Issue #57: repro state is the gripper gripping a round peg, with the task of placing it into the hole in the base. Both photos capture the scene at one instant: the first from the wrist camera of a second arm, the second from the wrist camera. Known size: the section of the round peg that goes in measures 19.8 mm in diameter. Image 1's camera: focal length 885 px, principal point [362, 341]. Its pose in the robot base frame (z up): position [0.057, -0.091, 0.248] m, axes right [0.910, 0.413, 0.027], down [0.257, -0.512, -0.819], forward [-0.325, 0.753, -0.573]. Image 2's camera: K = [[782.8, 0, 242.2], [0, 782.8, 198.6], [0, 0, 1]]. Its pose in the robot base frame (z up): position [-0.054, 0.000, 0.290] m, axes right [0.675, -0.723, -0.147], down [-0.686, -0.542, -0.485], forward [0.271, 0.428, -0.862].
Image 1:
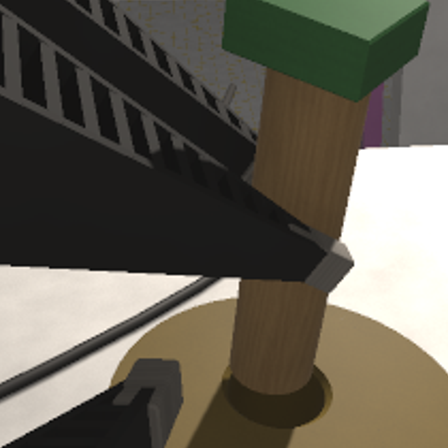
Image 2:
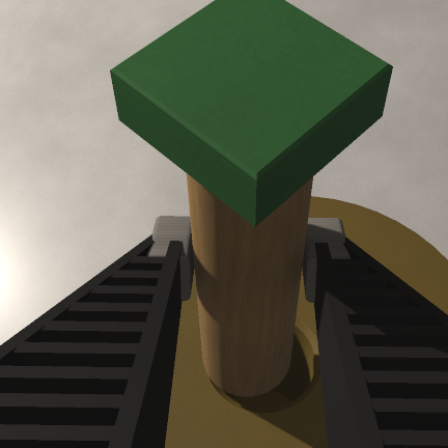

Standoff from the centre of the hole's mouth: 3.8 mm
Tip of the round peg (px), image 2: [246, 354]
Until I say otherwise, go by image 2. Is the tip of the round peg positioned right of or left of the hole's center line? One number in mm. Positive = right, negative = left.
-3.8
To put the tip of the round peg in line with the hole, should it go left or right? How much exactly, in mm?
3.8 mm right
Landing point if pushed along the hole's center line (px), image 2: [246, 362]
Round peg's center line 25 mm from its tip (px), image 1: [285, 282]
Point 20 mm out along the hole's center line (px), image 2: [265, 313]
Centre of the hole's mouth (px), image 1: [277, 387]
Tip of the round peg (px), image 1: [271, 365]
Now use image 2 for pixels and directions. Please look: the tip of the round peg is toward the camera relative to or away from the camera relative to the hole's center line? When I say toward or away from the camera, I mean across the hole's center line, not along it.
Toward
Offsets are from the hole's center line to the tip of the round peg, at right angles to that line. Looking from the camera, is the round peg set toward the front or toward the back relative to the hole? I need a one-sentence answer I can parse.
It is set toward the front.
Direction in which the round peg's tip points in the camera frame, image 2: [0.00, 0.59, 0.81]
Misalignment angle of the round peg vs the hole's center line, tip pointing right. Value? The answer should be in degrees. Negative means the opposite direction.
-0.2
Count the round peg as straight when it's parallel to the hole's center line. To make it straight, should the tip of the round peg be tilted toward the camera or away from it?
The tip should be tilted 2.0° toward the camera.
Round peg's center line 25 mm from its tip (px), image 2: [247, 300]
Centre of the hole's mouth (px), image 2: [263, 357]
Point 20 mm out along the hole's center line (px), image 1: [291, 323]
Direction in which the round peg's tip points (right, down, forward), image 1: [-0.19, 0.74, 0.64]
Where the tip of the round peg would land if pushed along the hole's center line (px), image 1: [268, 376]
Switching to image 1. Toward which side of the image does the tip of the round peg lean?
Right
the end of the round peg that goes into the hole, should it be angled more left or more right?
left
